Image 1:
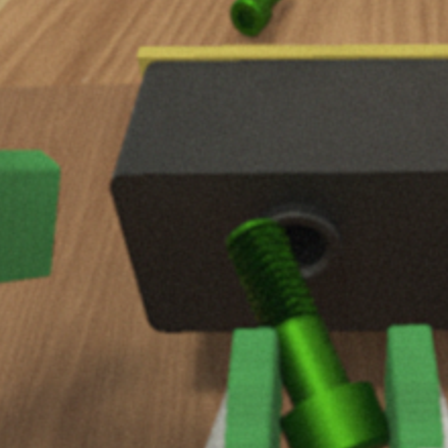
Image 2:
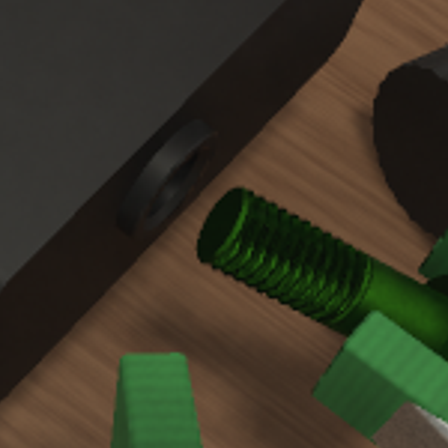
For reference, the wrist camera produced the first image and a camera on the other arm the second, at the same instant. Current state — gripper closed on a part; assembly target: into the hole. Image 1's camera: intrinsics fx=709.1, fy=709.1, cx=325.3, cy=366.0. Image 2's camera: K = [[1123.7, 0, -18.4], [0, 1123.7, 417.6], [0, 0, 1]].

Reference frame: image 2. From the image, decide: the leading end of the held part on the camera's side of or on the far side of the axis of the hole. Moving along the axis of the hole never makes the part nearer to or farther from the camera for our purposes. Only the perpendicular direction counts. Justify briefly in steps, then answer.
Image 2: tip at [219, 223], hole at [177, 189]
Image 1: tip at [253, 235], hole at [295, 251]
Let g be the gap along the axis, d the offset away from image 2's camera, and s the offset downward in image 2
s ≈ 0.1 mm
In image 2 it looks 7.5 mm out along the axis: 0.98 g + 0.21 d = 7.5
In image 1 it looks -8.4 mm across the axis (right is positive): 0.52 d - 0.85 s = -8.4
Solving: g = 11.1 mm, d = -16.0 mm
=> Camera's side
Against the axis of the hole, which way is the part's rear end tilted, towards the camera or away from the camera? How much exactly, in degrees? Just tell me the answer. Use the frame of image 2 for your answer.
Away, 31 deg
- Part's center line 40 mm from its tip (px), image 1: [333, 422]
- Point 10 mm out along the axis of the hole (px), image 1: [295, 283]
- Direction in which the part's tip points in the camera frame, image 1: [-0.39, -0.89, 0.25]
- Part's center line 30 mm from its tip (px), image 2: [390, 313]
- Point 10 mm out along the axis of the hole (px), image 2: [228, 228]
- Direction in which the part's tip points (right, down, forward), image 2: [-0.88, -0.39, -0.27]
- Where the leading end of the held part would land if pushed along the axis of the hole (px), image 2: [157, 175]
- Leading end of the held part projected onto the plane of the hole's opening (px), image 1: [256, 200]
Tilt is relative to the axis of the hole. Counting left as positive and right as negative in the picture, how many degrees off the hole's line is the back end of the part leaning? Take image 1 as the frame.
-24°
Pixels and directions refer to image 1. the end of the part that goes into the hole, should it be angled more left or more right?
right
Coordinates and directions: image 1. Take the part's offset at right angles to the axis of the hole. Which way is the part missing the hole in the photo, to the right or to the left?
It's missing it to the left.
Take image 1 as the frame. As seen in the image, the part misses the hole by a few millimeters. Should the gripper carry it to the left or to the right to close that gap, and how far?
To the right, 9.0 mm
